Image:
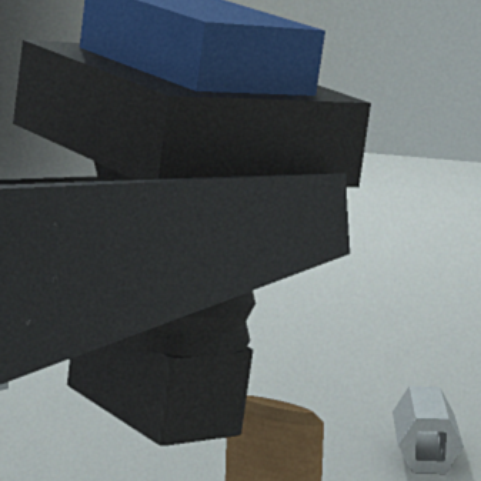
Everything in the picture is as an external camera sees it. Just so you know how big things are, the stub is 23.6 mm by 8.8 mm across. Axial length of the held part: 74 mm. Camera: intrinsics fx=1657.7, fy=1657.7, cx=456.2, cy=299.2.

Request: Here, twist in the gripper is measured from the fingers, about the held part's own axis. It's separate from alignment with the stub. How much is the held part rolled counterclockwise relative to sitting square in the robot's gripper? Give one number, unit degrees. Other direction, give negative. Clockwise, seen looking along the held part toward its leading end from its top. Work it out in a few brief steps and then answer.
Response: Across its leading end, its midline runs from (110, 415) to (193, 405)
Square in the fingers, that would run from (116, 418) to (186, 401)
So it's rolled about 12° clockwise
Final answer: -12
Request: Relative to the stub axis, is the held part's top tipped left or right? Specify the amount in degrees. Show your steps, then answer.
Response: Leading end at (152, 409)
50 mm back along its center line: (187, 141)
If it were straight, that would be at (157, 135)
The difference has a component of 30.0 px right
At about 5.78 px/mm, that's 30.0 / 5.78 = 5.2 mm
Its top leans asin(5.2 / 50) = 6° that way, so its leading end points left
Final answer: Right, 6 degrees
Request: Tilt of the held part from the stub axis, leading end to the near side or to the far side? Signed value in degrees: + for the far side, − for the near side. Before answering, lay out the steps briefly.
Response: If it were straight, the held part would be seen about 75° from end-on
It's seen about 70° from end-on
Its top leans 75 - 70 = 5° to the near side, so its leading end points to the far side
Final answer: 5
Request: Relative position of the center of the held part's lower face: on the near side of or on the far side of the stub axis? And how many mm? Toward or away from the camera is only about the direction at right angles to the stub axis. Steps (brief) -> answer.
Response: Leading end at (152, 409), stub at (275, 403)
Gap along the axis ≈ 2.9 mm
Pushed straight on, it lands at (152, 425)
Its miss has a component of 23.8 px to the near side
Scale that way ≈ 1.4 px/mm
Offset = 23.8 / 1.4 = 17.0 mm
Final answer: Near side, 17.0 mm
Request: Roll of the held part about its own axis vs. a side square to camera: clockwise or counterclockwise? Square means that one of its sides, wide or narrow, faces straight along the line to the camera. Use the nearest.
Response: Counterclockwise
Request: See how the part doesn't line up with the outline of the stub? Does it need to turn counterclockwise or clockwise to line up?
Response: counterclockwise
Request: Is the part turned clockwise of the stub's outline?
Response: Yes.
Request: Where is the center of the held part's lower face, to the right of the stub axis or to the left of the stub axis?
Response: Left
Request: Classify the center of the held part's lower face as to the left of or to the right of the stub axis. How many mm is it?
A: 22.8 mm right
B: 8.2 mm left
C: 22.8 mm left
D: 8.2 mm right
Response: C
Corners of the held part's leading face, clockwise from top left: (63, 384), (145, 376), (244, 436), (160, 447)
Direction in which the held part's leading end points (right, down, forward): [-0.17, 0.95, 0.25]
